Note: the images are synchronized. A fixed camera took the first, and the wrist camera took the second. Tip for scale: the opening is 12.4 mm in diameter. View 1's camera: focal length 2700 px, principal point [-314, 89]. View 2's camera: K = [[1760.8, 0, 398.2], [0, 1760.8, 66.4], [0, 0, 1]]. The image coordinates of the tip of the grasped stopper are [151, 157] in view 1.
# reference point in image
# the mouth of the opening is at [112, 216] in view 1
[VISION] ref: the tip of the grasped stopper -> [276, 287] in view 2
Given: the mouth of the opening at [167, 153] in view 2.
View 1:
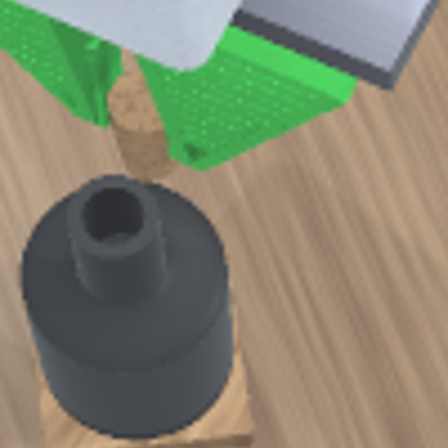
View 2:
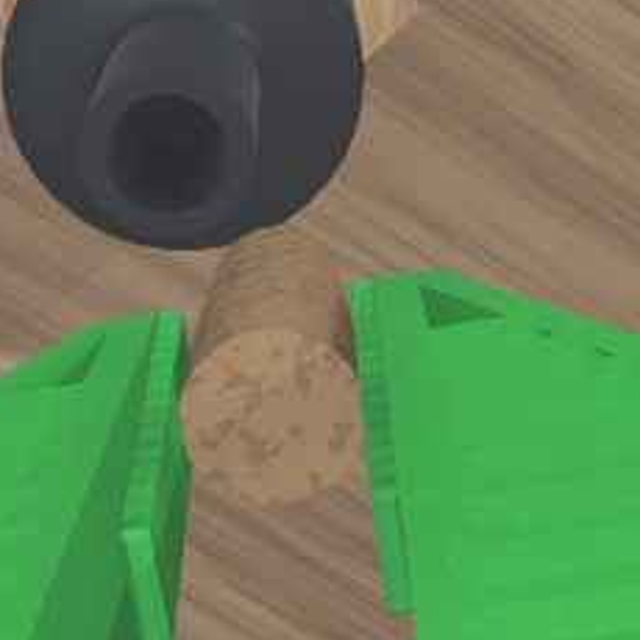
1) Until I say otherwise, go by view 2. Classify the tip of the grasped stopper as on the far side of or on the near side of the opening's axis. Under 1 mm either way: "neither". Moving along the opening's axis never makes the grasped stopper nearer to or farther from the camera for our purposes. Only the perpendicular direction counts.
near side
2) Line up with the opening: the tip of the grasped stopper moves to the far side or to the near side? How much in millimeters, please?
2.5 mm to the far side
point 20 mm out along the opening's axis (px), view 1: [105, 174]
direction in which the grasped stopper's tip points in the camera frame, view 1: [0.21, 0.44, 0.87]
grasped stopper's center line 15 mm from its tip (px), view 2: [274, 364]
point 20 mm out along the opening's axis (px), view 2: [152, 218]
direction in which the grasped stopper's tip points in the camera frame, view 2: [-0.06, -0.24, 0.97]
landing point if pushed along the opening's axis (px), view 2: [278, 142]
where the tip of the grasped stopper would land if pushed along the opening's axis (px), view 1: [163, 242]
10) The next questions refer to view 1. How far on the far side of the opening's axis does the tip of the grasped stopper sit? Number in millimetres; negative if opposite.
-7.0
